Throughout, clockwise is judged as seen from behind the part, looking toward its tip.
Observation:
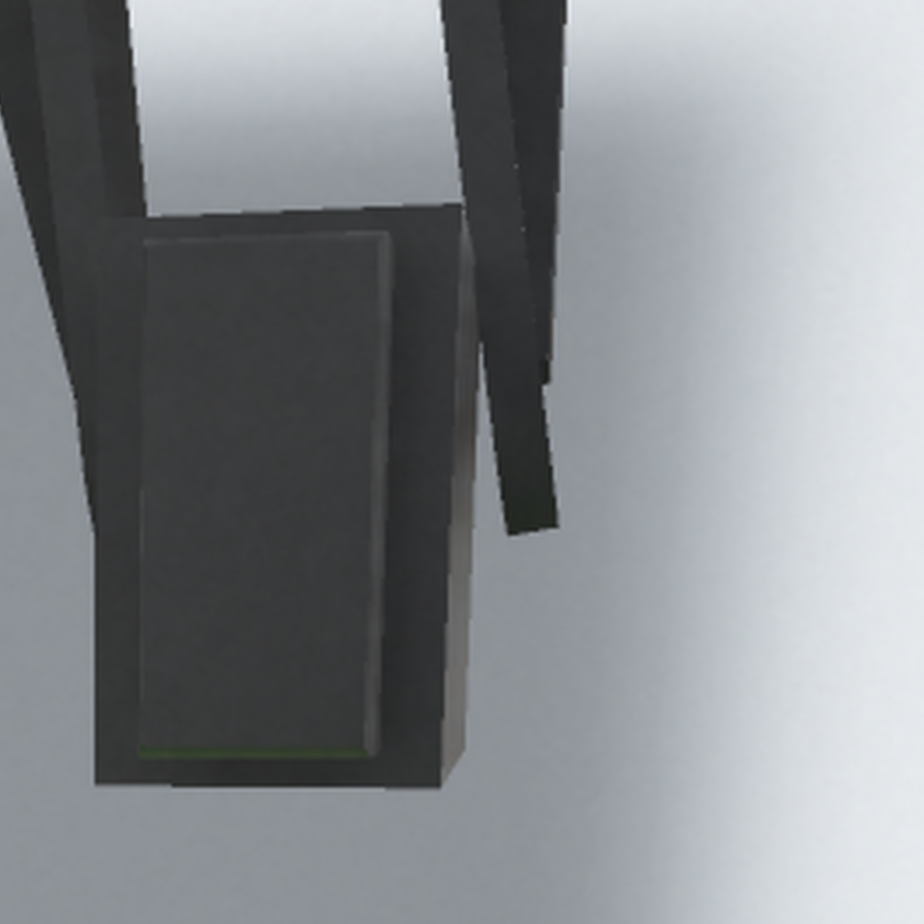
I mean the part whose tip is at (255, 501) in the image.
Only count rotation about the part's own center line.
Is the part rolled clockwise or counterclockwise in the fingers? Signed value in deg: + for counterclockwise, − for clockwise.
10
